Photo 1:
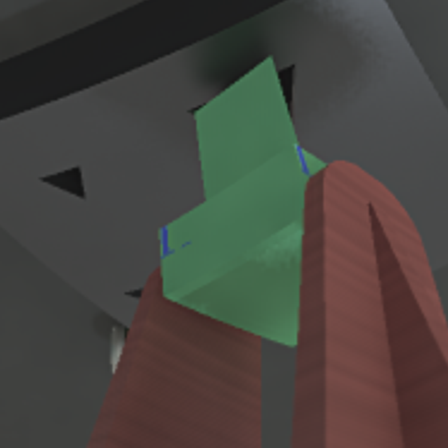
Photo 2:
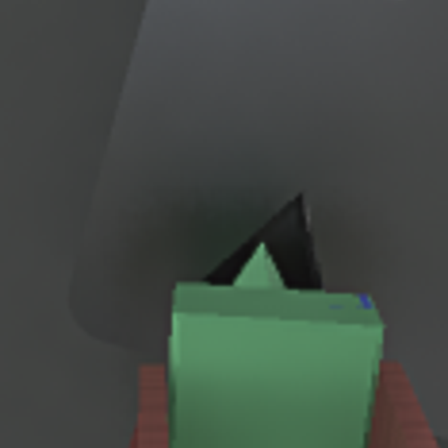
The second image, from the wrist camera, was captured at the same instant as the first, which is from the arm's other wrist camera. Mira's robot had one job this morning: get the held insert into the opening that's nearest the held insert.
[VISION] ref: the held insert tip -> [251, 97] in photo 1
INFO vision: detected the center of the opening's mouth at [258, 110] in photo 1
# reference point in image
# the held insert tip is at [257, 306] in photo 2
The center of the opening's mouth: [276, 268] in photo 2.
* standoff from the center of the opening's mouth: 4 mm
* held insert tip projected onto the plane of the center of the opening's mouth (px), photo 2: [256, 300]

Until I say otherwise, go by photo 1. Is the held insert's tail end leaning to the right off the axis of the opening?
yes

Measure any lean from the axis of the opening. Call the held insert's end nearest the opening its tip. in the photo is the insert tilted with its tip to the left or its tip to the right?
left
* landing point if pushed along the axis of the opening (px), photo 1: [250, 87]
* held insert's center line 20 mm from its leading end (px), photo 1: [267, 161]
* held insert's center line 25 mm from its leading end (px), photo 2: [263, 354]
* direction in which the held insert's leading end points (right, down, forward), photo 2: [0.08, -0.44, 0.90]

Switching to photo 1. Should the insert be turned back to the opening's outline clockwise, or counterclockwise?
clockwise

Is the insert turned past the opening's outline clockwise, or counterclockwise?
counterclockwise
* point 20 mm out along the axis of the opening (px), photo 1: [268, 172]

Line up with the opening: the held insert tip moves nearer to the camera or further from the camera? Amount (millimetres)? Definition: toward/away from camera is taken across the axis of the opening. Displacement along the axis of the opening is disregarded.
7 mm further

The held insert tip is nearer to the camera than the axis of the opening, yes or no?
yes
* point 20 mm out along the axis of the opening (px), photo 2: [287, 305]

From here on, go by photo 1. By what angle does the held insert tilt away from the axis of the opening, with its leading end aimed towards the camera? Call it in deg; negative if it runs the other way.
1

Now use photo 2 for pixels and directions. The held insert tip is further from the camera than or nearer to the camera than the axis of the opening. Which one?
further

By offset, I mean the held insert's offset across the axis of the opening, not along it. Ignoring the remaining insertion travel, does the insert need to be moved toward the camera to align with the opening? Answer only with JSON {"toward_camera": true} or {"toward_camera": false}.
{"toward_camera": true}
